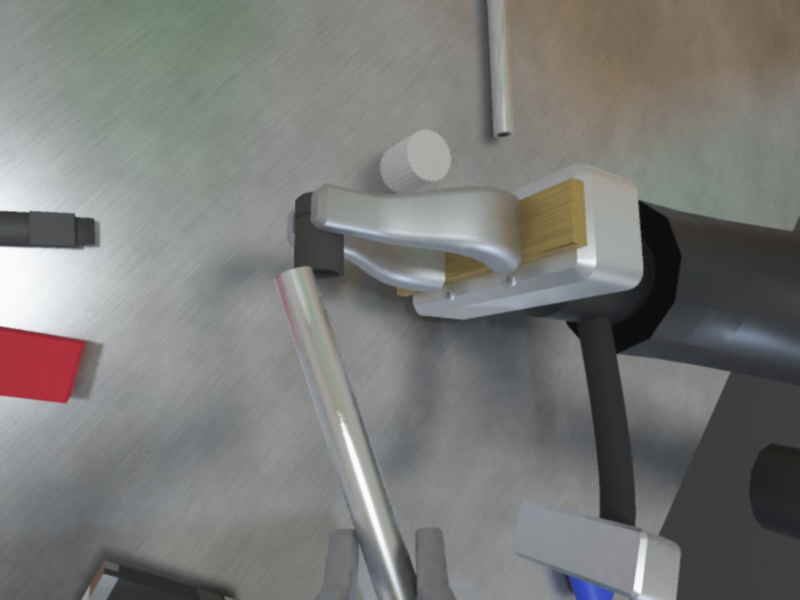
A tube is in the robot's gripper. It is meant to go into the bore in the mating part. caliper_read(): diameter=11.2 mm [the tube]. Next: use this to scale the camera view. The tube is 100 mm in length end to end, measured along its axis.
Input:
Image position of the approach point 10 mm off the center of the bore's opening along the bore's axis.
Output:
[318, 306]
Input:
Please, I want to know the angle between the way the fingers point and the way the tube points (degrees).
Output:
62°
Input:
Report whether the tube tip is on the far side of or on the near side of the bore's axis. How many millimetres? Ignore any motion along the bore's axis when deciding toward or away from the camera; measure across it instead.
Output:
near side, 10.3 mm
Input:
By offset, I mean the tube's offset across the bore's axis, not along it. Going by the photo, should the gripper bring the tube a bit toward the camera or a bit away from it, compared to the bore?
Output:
A bit away from the camera, 10.3 mm.
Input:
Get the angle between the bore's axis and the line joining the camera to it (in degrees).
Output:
78°
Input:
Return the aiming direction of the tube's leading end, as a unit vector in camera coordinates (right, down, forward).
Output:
[-0.34, -0.93, 0.16]
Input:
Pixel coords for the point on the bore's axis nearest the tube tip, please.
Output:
[318, 282]
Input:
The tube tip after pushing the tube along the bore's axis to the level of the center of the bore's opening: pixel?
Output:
[293, 265]
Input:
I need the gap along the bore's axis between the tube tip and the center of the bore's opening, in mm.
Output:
2.7 mm
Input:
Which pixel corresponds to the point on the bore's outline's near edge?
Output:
[319, 269]
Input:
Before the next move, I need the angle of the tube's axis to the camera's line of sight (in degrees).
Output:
74°
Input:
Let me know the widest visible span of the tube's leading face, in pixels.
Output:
40 px
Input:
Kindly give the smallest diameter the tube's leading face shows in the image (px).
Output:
11 px
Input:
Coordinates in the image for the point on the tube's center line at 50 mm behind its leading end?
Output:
[350, 446]
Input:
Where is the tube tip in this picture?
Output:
[293, 274]
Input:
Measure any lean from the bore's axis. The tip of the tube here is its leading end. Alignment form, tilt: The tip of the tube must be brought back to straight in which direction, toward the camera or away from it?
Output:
The tip must be brought back 4° toward the camera.
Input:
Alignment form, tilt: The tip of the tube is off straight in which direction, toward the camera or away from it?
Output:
The tip is off straight by 4° away from the camera.
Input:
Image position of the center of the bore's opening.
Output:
[319, 273]
